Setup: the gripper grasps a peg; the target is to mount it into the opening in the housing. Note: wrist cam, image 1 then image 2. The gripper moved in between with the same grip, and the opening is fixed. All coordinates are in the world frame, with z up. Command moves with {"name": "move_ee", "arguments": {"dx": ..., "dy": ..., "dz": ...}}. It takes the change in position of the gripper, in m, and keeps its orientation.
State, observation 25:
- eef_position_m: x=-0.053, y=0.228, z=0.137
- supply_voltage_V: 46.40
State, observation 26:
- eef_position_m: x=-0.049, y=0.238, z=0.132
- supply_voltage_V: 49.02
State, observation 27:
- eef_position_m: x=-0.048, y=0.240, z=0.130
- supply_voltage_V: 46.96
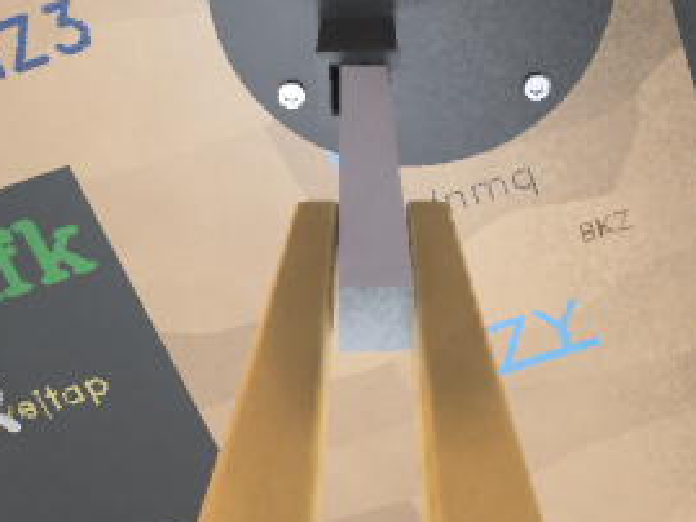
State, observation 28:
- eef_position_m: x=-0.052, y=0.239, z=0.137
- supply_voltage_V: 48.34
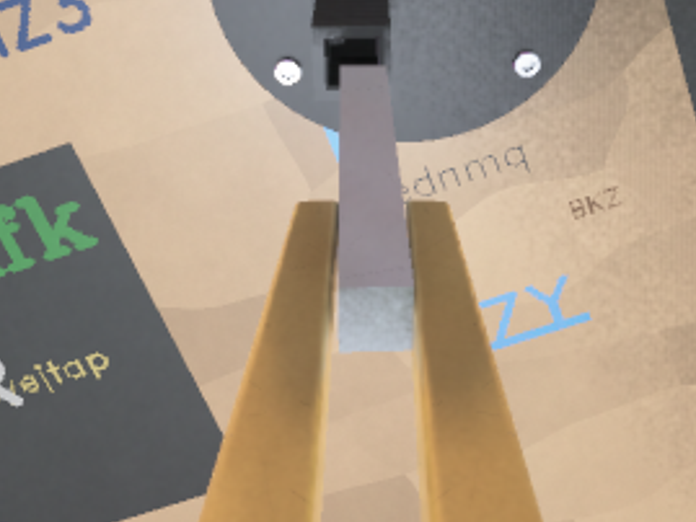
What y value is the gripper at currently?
0.239
